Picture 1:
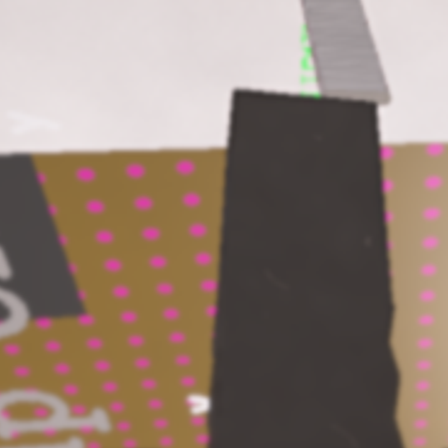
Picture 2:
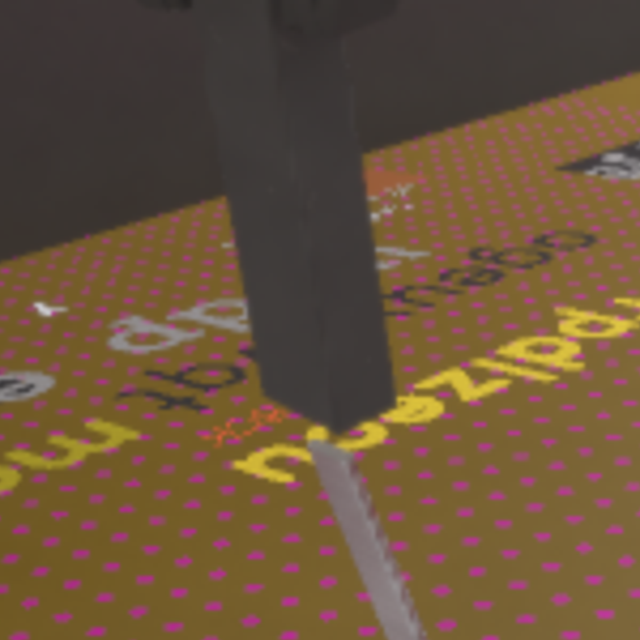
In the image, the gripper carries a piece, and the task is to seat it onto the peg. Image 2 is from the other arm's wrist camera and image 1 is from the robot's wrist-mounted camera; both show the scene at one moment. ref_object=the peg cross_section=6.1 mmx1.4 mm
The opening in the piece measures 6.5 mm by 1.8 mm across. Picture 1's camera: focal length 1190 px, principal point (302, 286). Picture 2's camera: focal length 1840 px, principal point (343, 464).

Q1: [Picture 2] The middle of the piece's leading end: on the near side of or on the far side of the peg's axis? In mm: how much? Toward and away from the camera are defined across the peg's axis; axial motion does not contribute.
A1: 5 mm to the near side

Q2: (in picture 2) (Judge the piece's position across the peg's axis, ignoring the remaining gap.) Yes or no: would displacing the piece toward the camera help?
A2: No

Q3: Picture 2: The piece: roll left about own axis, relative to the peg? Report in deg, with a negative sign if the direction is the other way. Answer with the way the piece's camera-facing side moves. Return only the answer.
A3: 2
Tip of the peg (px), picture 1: (355, 98)
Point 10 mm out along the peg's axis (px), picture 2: (291, 356)
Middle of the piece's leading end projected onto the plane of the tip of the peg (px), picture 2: (357, 471)
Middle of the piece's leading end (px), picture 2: (329, 402)
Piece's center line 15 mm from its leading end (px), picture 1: (301, 261)
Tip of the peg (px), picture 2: (329, 449)
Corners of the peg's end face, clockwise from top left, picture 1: (321, 89), (392, 91), (390, 106), (319, 104)
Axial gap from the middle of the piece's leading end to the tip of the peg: 7 mm
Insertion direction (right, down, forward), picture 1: [-0.08, -0.57, 0.82]

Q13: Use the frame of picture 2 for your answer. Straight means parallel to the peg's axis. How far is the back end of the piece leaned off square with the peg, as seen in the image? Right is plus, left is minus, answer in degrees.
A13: 11°

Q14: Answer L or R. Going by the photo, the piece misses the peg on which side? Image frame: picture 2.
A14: R

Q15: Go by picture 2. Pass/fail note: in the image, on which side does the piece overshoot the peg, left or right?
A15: Right
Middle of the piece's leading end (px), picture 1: (300, 125)

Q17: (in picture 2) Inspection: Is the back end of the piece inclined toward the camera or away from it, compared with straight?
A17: The back end is inclined 2° away from the camera.

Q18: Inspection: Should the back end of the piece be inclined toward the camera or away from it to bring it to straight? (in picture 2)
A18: The back end should be inclined 2° toward the camera.
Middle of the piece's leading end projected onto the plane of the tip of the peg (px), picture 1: (294, 84)
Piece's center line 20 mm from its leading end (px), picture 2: (292, 177)
